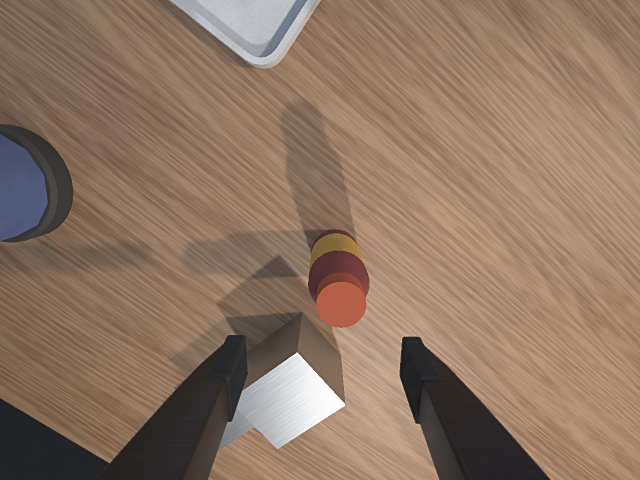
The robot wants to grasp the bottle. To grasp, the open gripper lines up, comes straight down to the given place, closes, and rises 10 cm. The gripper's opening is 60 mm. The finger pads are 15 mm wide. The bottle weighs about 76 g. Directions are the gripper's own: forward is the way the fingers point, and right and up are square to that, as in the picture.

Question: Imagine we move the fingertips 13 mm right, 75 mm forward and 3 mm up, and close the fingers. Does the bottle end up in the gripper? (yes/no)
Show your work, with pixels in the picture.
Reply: Open fingertips: (295, 278) and (394, 279)
Their height above the table: 83 mm
Way in: clear.
The fingers overlap it by 18 mm from their tips.
Width at the pads: 28 mm
Once gripped, the pads press on it about 5° from head-on.
Weight: about 76 g
Center of mass: (337, 270), 8 mm horizontally from the middle of where it's gripped
The pads can hold that.
Answer: yes

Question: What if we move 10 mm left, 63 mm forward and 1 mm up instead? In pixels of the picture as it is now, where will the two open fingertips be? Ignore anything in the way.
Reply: (254, 288) and (359, 289)

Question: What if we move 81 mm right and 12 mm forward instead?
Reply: (442, 339) and (584, 341)

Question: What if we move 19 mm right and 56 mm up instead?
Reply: (294, 215) and (466, 216)

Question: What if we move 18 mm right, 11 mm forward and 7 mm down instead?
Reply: (294, 354) and (435, 356)

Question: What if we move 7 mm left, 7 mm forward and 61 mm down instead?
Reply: (240, 462) and (371, 463)

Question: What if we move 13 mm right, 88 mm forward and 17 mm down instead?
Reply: (296, 299) and (388, 299)

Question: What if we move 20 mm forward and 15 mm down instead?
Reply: (257, 357) and (388, 358)

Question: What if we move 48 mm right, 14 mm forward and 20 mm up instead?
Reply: (368, 294) and (513, 295)
